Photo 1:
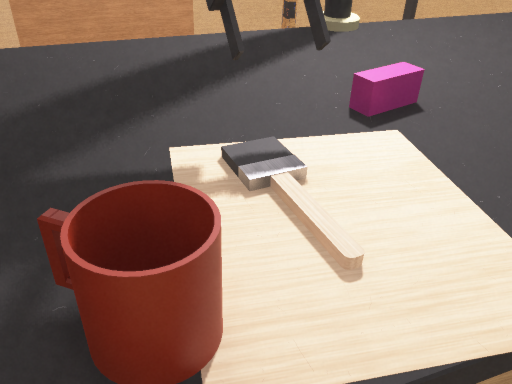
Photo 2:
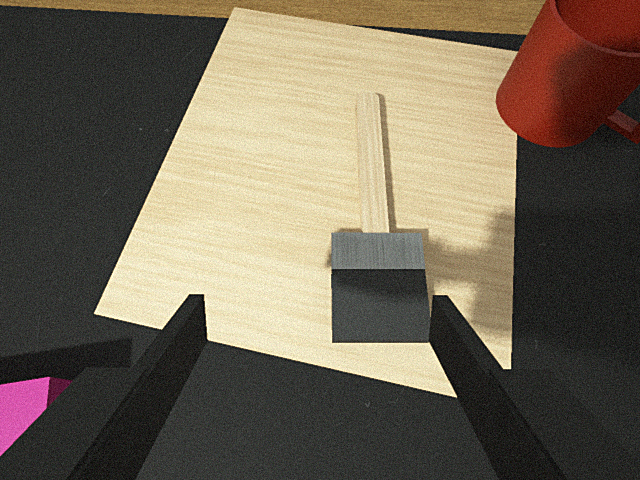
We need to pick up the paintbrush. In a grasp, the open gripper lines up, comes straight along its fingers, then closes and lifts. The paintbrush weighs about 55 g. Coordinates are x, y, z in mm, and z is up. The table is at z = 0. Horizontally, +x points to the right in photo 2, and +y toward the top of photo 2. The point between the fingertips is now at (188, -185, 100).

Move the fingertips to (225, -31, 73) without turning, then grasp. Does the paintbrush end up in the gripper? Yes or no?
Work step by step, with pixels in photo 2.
Open fingertips: (306, 80) and (450, 81)
Their height above the table: 73 mm
Way in: clear.
Between the pads: nothing. They close 71 mm short of it.
Answer: No

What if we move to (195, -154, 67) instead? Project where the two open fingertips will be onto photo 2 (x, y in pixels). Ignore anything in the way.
(244, 271) and (420, 272)

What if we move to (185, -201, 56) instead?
(220, 369) and (404, 370)
